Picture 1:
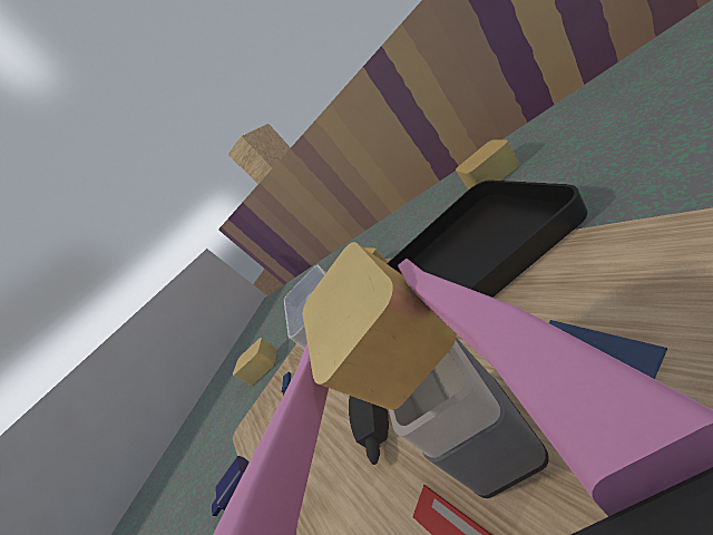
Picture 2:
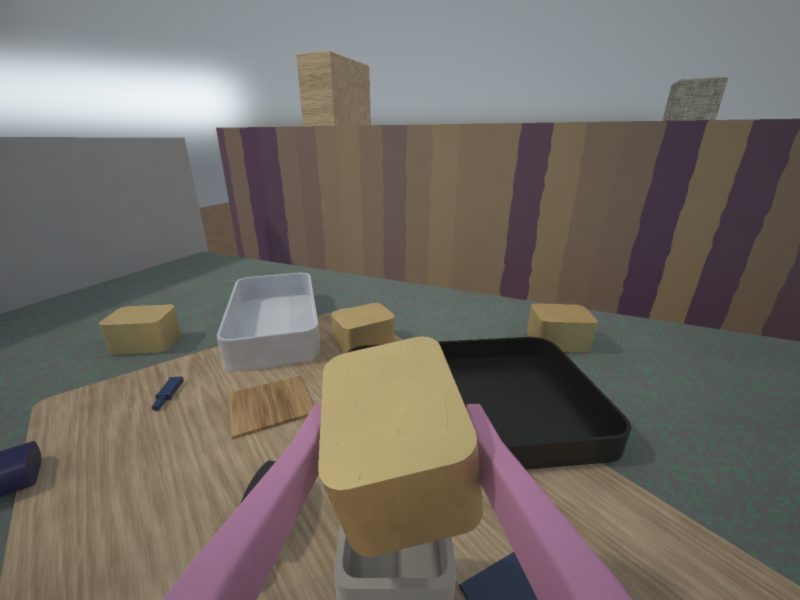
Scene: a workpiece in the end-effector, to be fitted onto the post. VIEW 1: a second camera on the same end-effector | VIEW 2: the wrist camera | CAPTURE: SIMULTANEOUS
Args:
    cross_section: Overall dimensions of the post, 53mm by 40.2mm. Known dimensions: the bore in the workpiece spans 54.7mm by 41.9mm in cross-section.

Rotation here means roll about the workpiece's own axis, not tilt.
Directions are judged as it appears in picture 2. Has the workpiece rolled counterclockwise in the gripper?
Yes
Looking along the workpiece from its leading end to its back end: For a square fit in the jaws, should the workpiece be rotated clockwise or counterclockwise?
Counterclockwise
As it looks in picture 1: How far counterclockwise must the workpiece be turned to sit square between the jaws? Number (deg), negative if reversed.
-8
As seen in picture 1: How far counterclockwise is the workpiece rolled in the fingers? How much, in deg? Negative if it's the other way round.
8
